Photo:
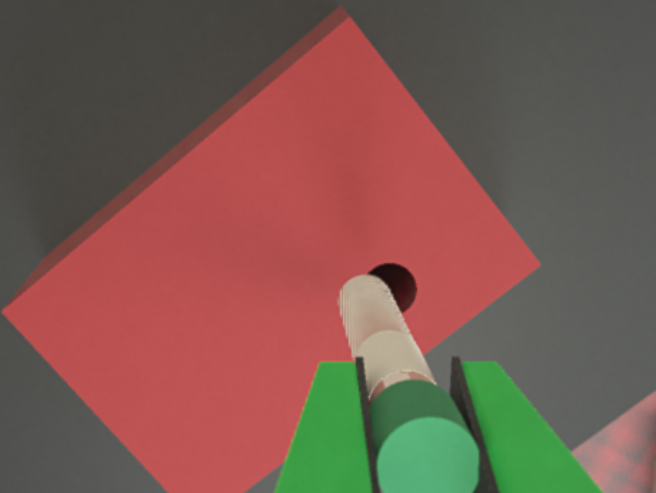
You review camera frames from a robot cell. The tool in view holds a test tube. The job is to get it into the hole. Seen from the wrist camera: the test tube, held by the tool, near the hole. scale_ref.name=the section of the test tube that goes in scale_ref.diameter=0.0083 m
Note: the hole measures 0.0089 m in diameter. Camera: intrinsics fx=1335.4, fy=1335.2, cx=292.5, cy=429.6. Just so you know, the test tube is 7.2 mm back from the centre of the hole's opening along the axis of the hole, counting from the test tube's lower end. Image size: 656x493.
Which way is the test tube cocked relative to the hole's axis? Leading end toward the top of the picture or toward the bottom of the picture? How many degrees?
down, 3.5°

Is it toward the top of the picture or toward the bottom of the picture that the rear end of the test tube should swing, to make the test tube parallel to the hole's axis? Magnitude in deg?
down, 3.5°

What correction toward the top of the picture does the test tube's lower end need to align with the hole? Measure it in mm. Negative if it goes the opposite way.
-0.2

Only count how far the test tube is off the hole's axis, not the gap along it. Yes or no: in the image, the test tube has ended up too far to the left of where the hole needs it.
Yes

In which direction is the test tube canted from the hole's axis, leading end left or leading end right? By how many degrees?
left, 1.3°

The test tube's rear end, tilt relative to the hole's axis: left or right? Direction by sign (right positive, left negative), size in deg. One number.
1.3
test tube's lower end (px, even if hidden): (364, 300)
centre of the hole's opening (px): (389, 290)
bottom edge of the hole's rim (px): (388, 316)
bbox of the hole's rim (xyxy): [361, 262, 417, 316]
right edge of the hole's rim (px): (417, 290)
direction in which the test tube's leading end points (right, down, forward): [-0.02, -0.28, 0.96]
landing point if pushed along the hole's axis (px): (362, 288)
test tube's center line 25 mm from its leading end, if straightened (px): (373, 345)
